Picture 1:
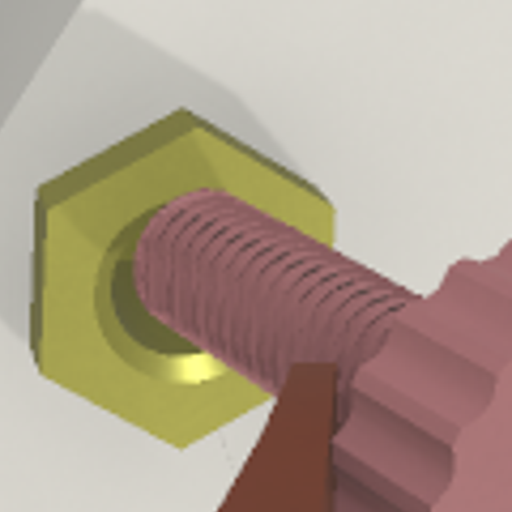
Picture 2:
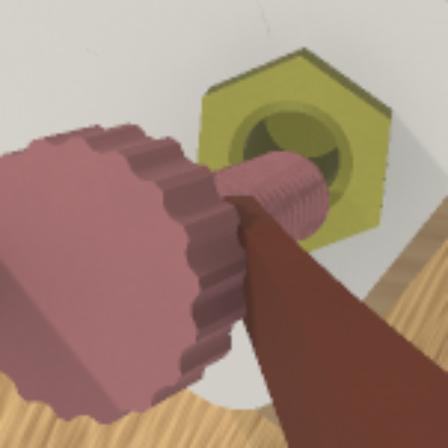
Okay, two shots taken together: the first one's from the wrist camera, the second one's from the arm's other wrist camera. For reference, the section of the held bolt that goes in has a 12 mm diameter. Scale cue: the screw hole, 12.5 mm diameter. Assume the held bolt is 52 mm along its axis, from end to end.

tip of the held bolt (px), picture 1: [193, 256]
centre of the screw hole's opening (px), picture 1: [189, 291]
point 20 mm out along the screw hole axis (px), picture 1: [240, 373]
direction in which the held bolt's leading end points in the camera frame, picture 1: [-0.56, -0.22, 0.80]
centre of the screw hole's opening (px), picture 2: [290, 160]
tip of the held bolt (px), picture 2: [288, 195]
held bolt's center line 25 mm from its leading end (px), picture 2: [198, 230]
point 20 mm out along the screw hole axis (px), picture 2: [275, 199]
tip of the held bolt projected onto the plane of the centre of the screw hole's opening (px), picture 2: [290, 189]
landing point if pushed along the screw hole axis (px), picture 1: [187, 246]
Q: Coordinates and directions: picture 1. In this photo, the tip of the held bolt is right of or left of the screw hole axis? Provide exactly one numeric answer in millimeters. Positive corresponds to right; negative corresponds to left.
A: 0
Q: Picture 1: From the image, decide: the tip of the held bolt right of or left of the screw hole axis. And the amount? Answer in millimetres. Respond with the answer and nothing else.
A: 0 mm
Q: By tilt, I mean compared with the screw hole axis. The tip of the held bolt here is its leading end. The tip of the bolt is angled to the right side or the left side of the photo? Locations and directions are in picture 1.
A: It is angled to the left side.
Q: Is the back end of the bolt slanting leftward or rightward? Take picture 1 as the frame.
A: It slants rightward.
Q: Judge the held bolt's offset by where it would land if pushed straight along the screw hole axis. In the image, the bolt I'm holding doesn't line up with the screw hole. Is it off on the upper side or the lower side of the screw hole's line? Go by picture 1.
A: upper
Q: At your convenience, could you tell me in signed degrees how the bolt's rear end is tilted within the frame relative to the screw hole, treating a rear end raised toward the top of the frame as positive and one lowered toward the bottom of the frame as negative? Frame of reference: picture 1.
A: -2.9°
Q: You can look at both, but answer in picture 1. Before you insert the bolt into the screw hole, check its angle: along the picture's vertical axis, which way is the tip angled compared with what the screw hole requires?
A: Up
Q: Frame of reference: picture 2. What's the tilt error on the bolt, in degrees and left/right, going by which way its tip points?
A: 19.1° right
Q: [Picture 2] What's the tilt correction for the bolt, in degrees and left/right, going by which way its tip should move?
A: 19.1° left
